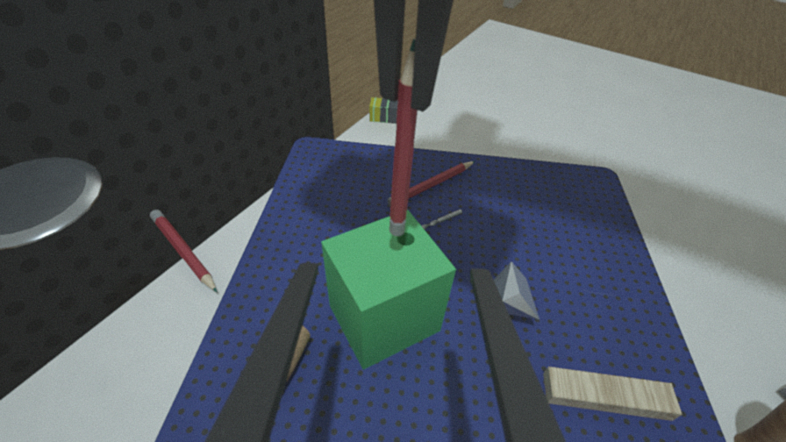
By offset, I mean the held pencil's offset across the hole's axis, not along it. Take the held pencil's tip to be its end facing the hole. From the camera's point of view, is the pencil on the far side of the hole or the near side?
The near side

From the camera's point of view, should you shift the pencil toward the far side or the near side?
The far side

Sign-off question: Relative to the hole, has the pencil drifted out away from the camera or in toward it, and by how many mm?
In toward the camera, 10 mm

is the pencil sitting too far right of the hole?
no

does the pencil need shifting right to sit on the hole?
yes
